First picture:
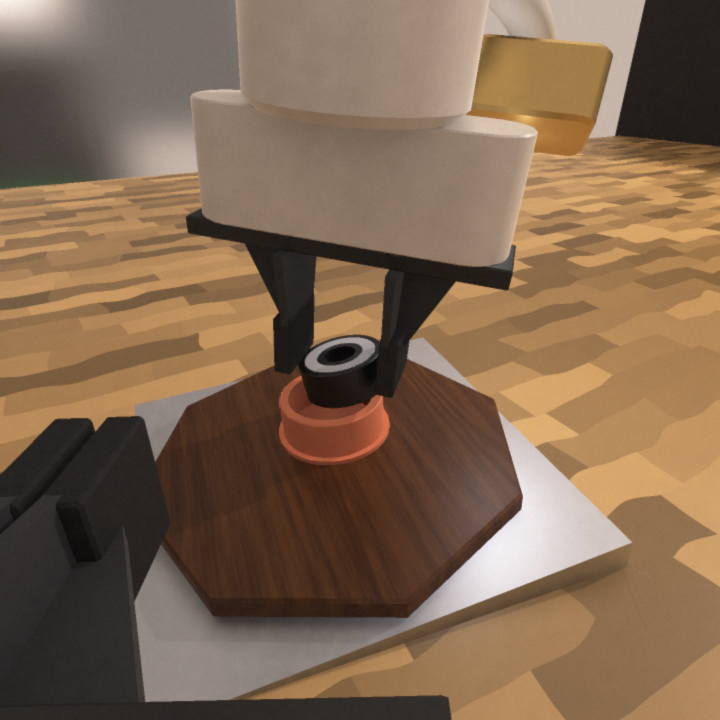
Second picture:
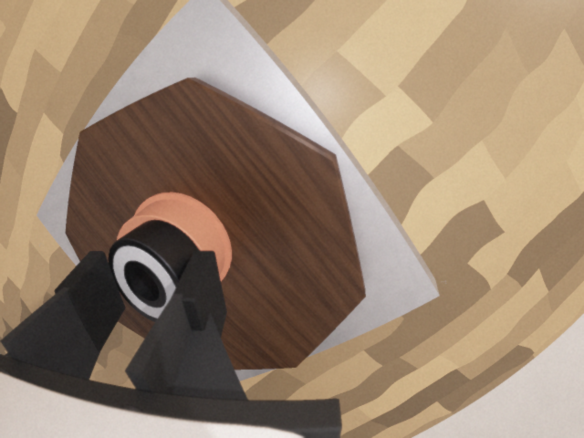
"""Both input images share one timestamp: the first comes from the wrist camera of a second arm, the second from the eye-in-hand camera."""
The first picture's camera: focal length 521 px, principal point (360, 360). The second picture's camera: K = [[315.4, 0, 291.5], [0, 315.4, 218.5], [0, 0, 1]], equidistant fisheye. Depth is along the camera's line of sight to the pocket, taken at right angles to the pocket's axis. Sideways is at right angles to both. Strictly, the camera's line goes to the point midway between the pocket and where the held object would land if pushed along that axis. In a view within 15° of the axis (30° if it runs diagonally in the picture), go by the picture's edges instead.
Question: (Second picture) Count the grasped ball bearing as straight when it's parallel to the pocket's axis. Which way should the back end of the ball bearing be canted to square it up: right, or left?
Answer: It should be canted right.
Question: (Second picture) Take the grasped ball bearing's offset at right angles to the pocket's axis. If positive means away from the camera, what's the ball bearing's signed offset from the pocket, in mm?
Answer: -7 mm
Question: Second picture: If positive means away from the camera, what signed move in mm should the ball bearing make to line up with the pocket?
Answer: +7 mm
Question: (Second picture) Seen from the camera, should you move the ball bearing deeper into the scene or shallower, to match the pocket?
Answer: Deeper
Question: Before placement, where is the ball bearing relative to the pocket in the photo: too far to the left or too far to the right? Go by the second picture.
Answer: It's too far to the right.
